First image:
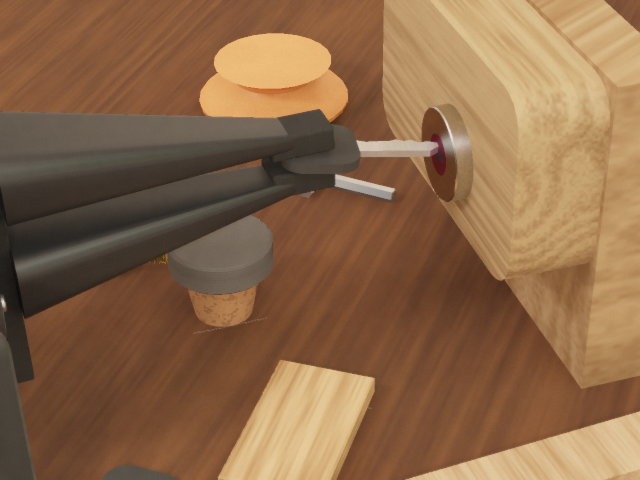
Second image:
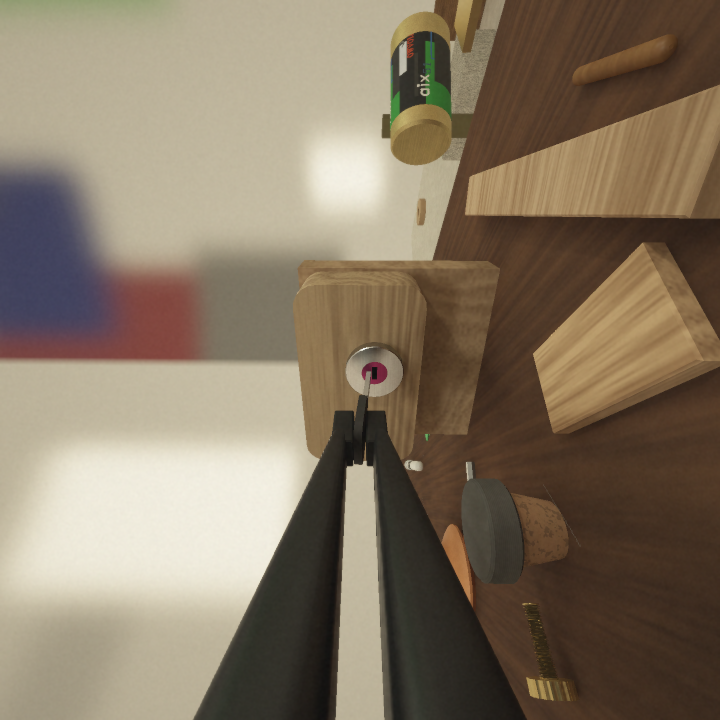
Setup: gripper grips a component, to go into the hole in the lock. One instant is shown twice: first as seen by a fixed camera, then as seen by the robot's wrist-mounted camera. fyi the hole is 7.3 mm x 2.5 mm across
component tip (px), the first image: (437, 147)
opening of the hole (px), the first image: (438, 154)
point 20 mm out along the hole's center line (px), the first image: (375, 165)
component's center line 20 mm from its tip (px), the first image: (371, 148)
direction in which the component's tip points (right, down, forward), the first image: [0.98, -0.02, 0.17]
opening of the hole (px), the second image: (374, 373)
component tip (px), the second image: (369, 373)
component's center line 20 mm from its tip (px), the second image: (365, 401)
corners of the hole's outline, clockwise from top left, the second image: (372, 366), (377, 366), (376, 379), (371, 379)
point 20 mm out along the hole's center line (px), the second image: (375, 396)
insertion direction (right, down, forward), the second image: [0.02, -0.47, 0.88]
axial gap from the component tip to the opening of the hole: 0.4 mm
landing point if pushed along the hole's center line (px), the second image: (369, 372)
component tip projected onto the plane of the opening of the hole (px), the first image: (438, 147)

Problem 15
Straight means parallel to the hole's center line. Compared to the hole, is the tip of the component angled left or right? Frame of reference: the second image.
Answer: Right.

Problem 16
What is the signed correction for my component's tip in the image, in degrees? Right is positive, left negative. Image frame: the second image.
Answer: -6°

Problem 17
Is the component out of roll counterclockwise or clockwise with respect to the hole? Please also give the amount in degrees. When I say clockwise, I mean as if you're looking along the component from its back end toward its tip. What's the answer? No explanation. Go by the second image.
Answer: 0 degrees

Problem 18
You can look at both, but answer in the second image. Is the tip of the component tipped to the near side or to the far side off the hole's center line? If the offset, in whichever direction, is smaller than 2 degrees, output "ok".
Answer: near side

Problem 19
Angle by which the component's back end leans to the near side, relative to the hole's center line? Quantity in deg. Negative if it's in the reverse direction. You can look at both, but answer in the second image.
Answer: -8
